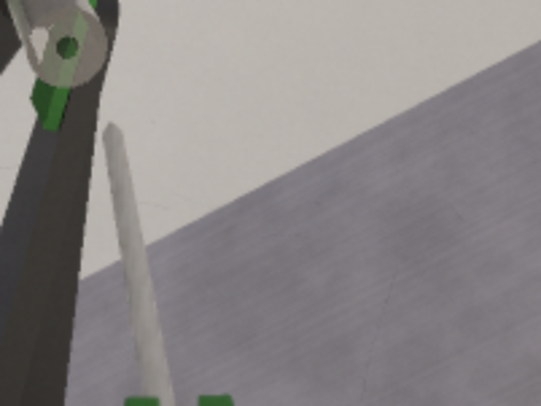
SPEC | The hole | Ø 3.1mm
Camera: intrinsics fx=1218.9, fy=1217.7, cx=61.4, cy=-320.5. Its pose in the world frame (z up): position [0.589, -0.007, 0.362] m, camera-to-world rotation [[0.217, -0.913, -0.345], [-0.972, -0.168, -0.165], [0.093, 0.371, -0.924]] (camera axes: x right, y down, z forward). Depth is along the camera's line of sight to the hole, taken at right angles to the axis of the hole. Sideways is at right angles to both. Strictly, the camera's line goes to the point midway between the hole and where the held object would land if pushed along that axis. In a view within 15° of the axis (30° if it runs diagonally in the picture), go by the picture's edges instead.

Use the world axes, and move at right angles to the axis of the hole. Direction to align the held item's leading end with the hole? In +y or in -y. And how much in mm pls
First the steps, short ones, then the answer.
Move right ≈ -0.8 mm, along [0.54, -0.82, -0.19]
Move away from the camera ≈ -6.8 mm, along [-0.77, -0.57, 0.27]
y: -0.8 × -0.82 + -6.8 × -0.57 = 4.5 mm
So: +y, 4.5 mm

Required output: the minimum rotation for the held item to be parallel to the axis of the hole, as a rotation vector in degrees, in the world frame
[7, 1, -2]

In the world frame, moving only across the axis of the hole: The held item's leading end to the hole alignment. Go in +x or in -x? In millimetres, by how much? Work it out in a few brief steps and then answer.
Move right ≈ -0.8 mm, along [0.54, -0.82, -0.19]
Move away from the camera ≈ -6.8 mm, along [-0.77, -0.57, 0.27]
x: -0.8 × 0.54 + -6.8 × -0.77 = 4.8 mm
So: +x, 4.8 mm

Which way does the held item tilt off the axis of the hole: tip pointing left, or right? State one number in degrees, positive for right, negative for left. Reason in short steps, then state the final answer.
Tip at x=110, y=122
50 mm back along its center line: x=154, y=374
If it were straight, that would be at x=230, y=370
The difference has a component of 70.9 px left
At about 12.29 px/mm, that's 70.9 / 12.29 = 5.8 mm
Its rear end leans asin(5.8 / 50) = 7° that way, so its tip points right
So: 7

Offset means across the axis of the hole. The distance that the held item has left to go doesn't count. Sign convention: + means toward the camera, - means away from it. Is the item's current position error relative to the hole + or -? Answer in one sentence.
The error is -.

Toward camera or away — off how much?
6.8 mm away from the camera.

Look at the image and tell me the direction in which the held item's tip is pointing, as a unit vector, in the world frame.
[-0.30, -0.12, -0.94]

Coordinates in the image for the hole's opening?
x=67, y=47

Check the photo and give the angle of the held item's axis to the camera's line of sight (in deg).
23 degrees

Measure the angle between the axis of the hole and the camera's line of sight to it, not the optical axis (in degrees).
22 degrees

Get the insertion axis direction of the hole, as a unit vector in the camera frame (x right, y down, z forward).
[-0.16, -0.05, 0.99]

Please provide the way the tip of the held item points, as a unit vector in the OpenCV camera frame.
[-0.03, -0.05, 1.00]

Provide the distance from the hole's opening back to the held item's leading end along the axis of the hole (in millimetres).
10.7 mm

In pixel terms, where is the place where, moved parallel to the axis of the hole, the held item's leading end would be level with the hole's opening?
x=94, y=89

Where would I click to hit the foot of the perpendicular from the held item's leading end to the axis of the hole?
x=81, y=78

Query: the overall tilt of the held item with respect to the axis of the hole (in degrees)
7 degrees
